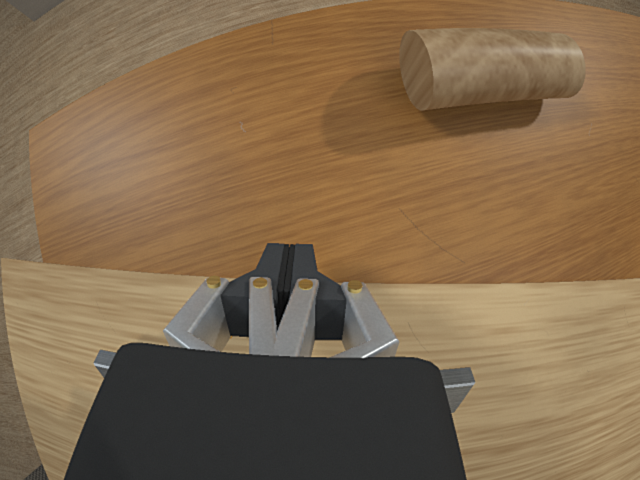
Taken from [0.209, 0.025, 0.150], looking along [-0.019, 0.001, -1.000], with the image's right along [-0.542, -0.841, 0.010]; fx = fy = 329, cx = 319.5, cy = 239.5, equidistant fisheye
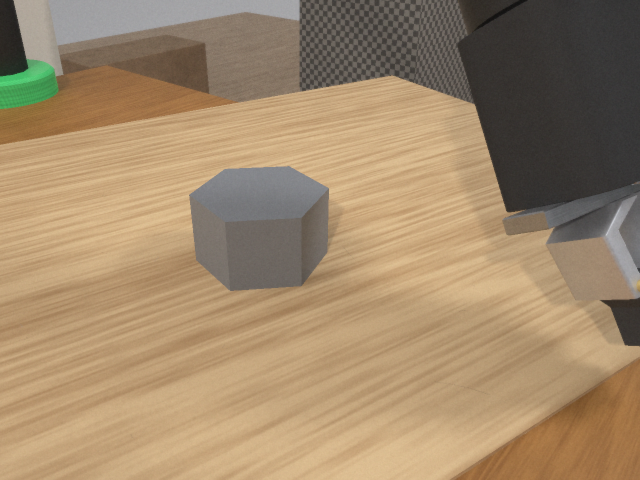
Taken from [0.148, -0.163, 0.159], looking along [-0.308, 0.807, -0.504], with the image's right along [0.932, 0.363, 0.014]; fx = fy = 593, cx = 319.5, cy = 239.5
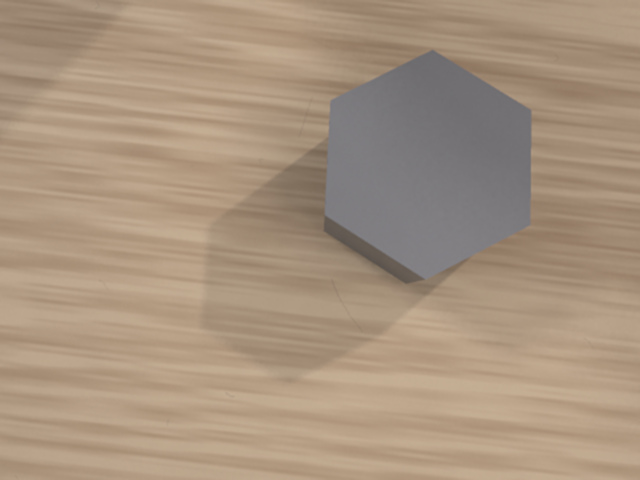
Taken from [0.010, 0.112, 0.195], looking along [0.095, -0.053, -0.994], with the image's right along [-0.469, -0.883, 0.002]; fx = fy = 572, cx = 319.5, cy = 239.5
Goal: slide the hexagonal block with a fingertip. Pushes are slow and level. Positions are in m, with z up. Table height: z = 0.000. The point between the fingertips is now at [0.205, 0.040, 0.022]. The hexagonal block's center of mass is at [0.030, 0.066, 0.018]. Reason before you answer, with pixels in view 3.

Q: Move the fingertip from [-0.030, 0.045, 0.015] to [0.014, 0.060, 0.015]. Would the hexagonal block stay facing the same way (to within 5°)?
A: Center of mass: [418, 176]
Path: [568, 315] to [456, 212]
Looking along the push, its line passes 0.001 m right of the center of mass.
That leaves almost no lever to turn it.
Answer: Yes
